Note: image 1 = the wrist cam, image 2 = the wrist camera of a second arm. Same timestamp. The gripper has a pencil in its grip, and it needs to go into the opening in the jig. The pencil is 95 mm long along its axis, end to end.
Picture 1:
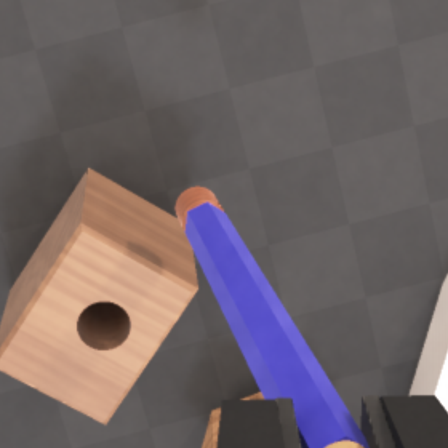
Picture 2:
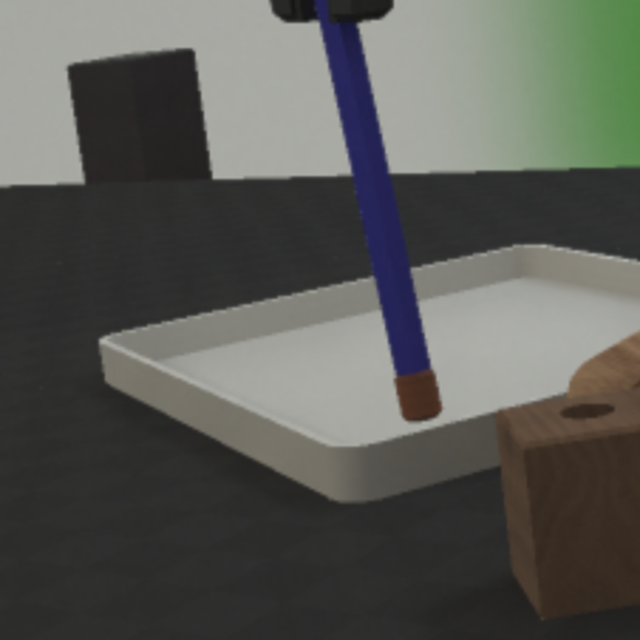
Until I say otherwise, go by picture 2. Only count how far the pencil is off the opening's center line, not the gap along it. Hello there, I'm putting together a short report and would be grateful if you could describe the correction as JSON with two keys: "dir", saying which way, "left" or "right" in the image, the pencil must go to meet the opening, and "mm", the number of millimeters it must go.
{"dir": "right", "mm": 32}
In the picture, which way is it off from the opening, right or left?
left
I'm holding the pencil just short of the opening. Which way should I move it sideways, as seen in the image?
Right.
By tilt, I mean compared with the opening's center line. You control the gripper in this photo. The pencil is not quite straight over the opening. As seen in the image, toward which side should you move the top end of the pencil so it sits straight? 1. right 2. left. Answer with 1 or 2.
1
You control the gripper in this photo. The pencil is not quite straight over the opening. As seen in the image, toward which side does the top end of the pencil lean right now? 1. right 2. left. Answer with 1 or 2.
2
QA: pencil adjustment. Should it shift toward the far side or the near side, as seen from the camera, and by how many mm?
Far side, 5 mm
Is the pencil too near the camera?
Yes
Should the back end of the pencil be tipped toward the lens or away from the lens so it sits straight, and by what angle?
Toward the lens, 5°
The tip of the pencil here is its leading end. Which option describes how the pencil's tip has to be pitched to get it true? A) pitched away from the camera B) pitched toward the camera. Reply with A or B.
A
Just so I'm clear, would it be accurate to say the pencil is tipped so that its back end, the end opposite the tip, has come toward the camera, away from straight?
No
